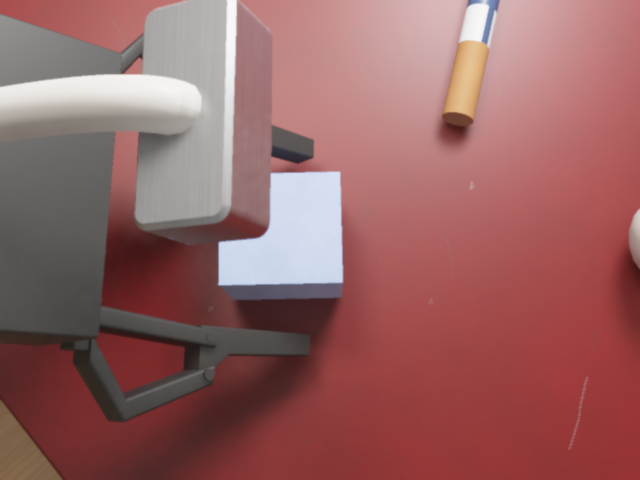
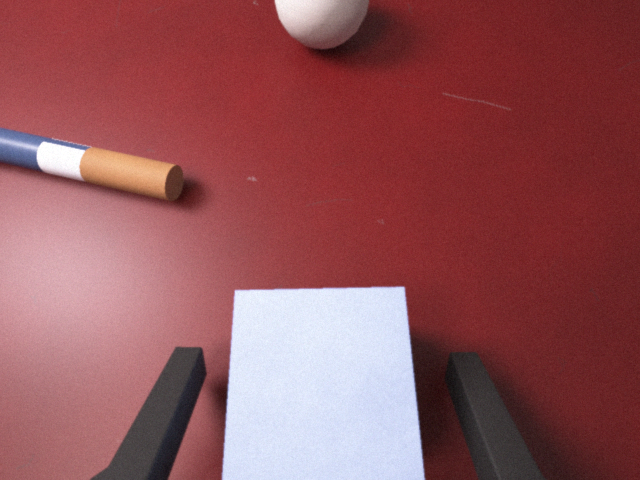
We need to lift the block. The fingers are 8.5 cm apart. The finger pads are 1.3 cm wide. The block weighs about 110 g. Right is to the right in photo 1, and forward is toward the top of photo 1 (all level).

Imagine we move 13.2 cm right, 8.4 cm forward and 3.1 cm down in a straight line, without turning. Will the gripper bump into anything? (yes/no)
yes
